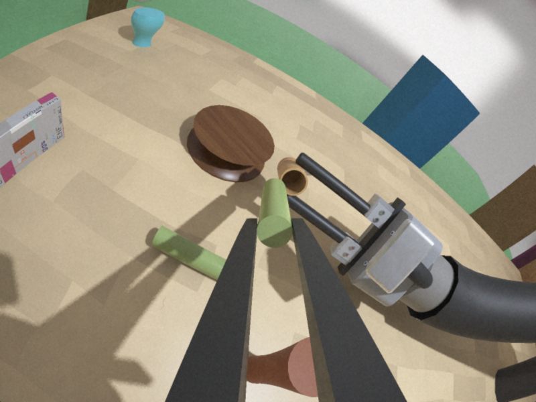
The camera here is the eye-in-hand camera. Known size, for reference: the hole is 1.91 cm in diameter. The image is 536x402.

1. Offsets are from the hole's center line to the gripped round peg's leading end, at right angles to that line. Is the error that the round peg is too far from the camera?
Yes
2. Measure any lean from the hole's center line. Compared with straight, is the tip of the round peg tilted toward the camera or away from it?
The tip is tilted 1.6° away from the camera.
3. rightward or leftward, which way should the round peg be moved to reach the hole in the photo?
rightward
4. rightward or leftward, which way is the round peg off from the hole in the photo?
leftward
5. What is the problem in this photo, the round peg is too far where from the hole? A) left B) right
A
